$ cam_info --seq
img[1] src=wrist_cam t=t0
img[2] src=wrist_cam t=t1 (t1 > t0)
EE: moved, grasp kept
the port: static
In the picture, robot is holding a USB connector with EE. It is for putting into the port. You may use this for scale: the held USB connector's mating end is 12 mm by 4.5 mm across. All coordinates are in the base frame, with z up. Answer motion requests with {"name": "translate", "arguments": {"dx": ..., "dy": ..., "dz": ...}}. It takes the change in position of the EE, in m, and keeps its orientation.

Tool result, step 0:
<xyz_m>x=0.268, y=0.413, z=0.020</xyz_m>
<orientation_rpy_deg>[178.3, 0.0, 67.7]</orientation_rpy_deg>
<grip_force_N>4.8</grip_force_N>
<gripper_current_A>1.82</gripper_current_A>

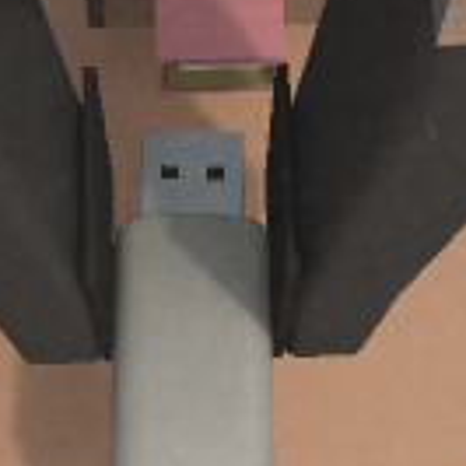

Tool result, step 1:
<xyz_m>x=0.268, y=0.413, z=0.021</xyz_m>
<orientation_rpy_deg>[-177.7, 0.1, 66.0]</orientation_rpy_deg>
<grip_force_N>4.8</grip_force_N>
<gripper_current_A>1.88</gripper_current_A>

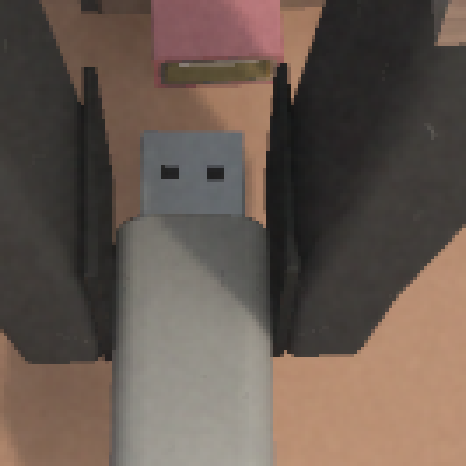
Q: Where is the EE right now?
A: x=0.268, y=0.413, z=0.021
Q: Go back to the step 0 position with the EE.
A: {"name": "translate", "arguments": {"dx": 0.000, "dy": 0.000, "dz": -0.001}}
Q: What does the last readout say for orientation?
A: [-177.7, 0.1, 66.0]
